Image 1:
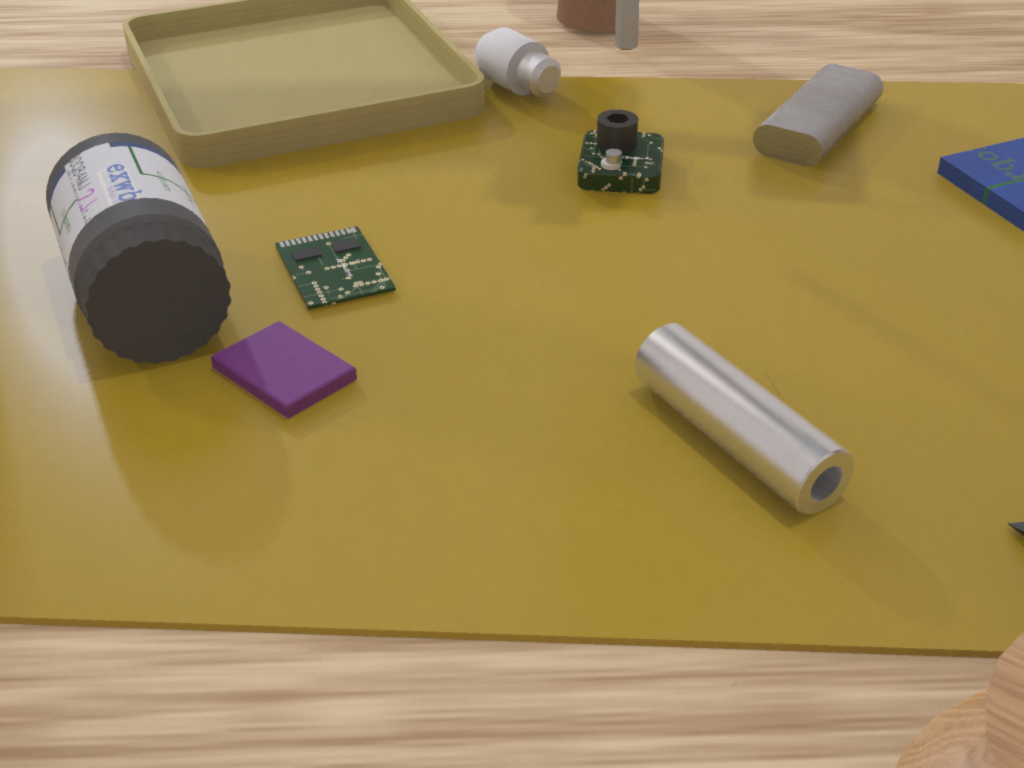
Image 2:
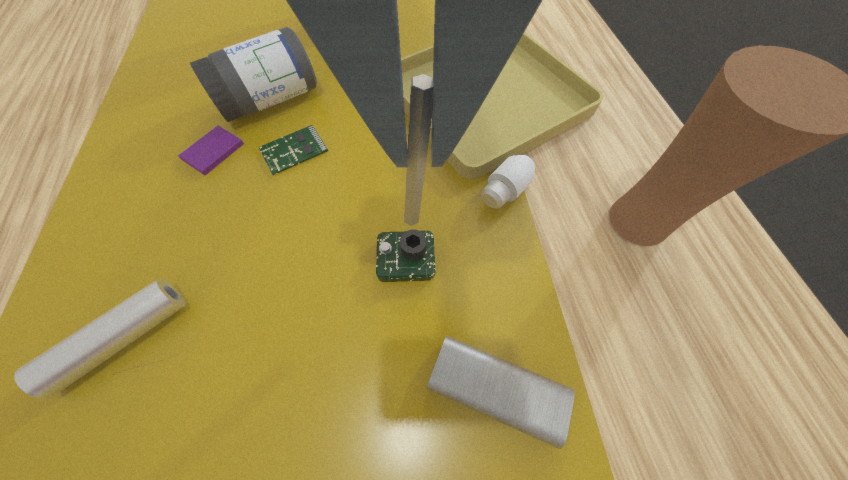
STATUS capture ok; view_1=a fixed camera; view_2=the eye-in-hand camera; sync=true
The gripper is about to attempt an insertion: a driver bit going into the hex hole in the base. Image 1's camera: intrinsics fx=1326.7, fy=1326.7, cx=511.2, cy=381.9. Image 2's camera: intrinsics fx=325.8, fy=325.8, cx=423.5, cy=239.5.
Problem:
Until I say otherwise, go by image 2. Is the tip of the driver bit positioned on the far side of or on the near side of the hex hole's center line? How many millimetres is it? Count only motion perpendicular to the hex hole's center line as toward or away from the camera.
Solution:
near side, 2.0 mm
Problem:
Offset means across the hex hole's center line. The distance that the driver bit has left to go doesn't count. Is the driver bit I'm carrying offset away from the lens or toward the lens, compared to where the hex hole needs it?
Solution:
It's offset toward the lens.
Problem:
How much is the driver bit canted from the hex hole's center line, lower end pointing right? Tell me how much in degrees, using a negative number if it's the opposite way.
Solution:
-4.9
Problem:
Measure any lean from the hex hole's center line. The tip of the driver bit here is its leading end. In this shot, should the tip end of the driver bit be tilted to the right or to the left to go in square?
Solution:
It should be tilted to the right.
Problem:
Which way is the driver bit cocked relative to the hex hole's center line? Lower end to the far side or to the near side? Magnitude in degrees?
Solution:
near side, 1.2°
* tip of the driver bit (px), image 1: [626, 47]
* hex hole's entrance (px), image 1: [617, 118]
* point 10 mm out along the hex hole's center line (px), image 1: [618, 93]
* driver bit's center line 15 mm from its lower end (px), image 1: [627, 6]
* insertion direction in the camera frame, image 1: [0.01, 0.80, 0.60]
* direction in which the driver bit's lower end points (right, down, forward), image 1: [0.02, 0.85, 0.53]
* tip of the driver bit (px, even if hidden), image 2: [411, 219]
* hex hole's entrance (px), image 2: [413, 241]
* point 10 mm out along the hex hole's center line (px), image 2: [412, 233]
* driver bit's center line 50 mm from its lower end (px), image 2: [417, 147]
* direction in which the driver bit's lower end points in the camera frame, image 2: [-0.08, 0.48, 0.88]
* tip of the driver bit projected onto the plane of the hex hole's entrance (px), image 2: [413, 244]
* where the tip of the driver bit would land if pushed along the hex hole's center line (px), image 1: [623, 118]
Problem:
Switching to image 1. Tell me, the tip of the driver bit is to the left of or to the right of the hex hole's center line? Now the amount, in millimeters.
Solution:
right, 2.0 mm
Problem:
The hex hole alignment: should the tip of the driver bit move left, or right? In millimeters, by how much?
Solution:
left, 2.0 mm
